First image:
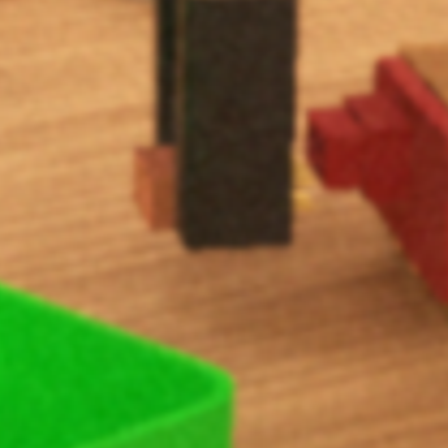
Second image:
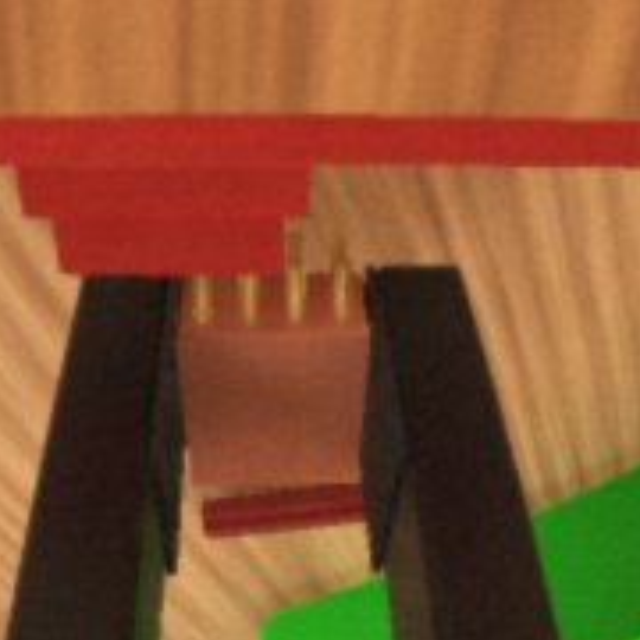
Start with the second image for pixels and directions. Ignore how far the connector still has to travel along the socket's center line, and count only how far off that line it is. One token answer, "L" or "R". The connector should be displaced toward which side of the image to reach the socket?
L

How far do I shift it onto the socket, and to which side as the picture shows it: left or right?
10.1 mm to the left

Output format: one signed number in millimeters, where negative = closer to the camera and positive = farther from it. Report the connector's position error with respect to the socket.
3.6

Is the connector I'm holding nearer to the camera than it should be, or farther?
It's farther than it should be.

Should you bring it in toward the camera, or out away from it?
In toward the camera
